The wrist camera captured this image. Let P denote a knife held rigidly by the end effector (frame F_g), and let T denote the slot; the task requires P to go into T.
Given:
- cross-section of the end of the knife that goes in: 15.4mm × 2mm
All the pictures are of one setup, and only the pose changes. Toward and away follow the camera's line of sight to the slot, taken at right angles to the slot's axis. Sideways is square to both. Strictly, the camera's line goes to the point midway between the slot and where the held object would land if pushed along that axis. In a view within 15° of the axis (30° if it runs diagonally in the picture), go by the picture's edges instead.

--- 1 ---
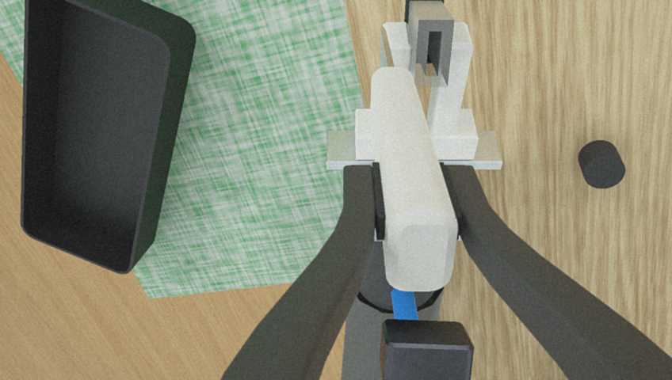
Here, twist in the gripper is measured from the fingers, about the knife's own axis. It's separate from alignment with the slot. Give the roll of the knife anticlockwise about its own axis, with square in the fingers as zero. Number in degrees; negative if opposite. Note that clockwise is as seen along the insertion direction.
0
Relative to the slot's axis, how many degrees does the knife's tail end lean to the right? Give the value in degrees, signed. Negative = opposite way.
0
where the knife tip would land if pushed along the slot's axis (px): [380, 42]
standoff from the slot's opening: 2 mm

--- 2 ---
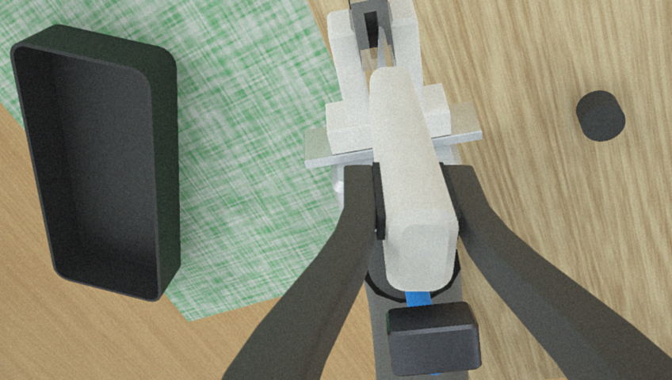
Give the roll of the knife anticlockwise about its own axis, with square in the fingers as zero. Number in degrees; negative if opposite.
0
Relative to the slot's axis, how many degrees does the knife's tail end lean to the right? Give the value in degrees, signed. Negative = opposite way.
0
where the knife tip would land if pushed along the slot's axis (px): [378, 42]
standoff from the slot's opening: 2 mm
